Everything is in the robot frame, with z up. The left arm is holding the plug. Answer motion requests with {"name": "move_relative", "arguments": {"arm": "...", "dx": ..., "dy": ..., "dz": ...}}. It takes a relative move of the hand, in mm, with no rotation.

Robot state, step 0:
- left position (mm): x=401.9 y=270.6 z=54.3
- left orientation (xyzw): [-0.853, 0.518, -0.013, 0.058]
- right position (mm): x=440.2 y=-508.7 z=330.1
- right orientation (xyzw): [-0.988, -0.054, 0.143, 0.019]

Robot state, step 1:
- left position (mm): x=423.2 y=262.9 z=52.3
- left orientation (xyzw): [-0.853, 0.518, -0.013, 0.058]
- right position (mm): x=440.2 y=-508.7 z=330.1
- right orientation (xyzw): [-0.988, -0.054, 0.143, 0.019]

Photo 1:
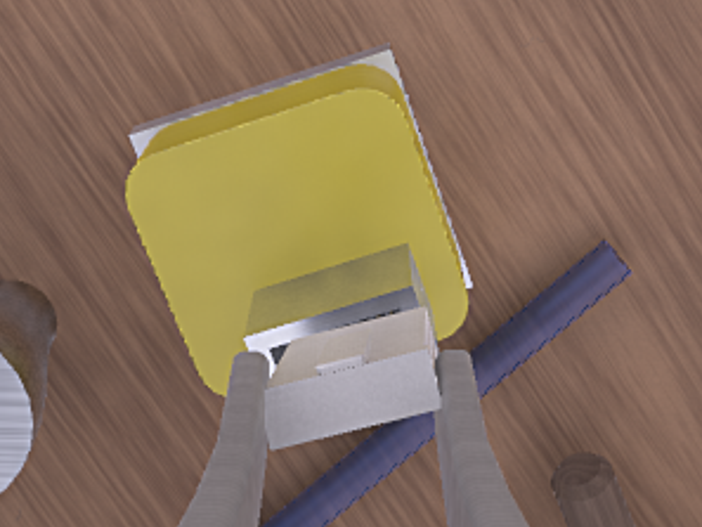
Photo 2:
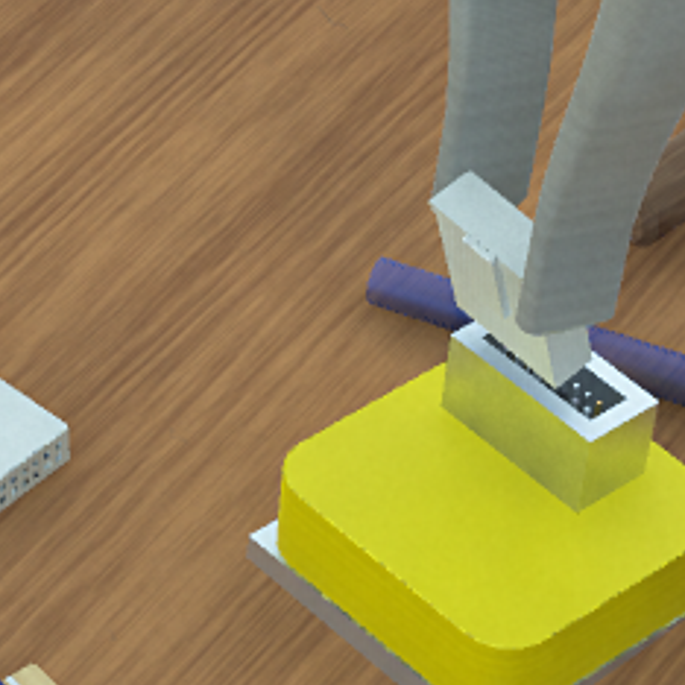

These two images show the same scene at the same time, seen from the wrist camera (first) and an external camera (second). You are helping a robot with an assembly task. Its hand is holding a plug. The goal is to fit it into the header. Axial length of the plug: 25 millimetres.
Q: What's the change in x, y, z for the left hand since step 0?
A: x=21.3 y=-7.7 z=-2.0

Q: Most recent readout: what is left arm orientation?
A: [-0.853, 0.518, -0.013, 0.058]
